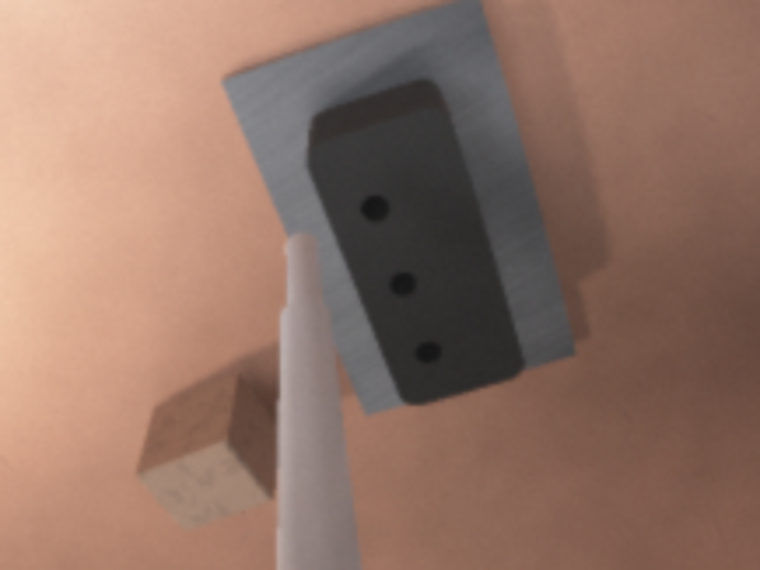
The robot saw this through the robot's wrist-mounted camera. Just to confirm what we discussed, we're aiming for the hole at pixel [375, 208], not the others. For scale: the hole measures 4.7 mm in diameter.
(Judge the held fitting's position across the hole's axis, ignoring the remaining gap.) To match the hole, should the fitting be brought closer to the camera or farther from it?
Farther

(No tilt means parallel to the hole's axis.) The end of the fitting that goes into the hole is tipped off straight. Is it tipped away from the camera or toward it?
toward

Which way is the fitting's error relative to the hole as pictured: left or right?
Left

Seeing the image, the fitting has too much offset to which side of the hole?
The left

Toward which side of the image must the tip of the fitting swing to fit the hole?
Right

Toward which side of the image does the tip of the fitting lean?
Left

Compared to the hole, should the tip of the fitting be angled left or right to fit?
Right.
